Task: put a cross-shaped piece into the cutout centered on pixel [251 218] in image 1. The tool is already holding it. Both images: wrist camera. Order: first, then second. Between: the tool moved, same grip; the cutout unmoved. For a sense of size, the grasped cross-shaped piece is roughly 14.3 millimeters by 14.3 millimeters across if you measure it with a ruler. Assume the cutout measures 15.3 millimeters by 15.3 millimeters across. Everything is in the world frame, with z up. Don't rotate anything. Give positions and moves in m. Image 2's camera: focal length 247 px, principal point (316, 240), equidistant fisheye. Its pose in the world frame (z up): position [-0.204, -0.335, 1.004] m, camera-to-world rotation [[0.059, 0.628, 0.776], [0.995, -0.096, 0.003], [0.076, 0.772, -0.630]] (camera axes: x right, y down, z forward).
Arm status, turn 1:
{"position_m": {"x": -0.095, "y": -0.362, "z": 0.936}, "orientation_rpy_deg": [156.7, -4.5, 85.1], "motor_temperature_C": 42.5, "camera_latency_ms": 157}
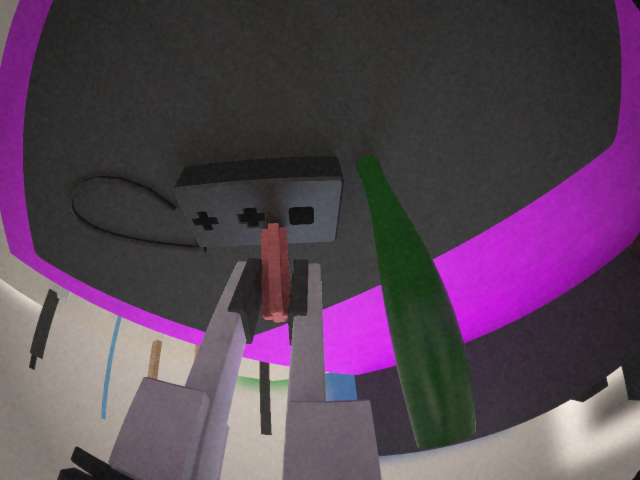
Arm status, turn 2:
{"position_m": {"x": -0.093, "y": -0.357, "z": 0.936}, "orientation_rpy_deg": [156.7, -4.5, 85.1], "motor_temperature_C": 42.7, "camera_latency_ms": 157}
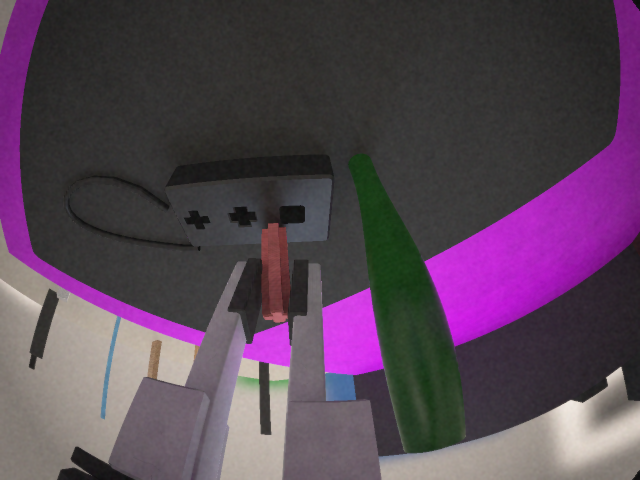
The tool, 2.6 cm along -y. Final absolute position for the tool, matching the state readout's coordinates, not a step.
{"x": -0.093, "y": -0.383, "z": 0.936}
